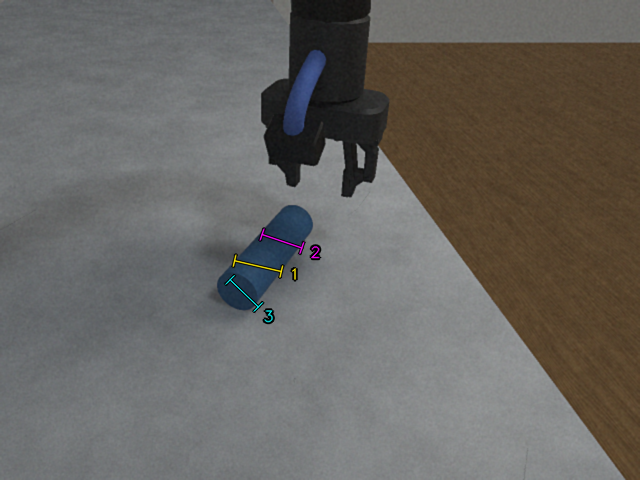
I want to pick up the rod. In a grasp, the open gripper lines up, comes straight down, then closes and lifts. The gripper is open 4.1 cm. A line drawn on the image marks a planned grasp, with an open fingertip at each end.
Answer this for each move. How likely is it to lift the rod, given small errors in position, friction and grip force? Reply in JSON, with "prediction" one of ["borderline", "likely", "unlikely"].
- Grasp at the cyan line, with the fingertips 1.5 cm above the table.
{"prediction": "unlikely"}
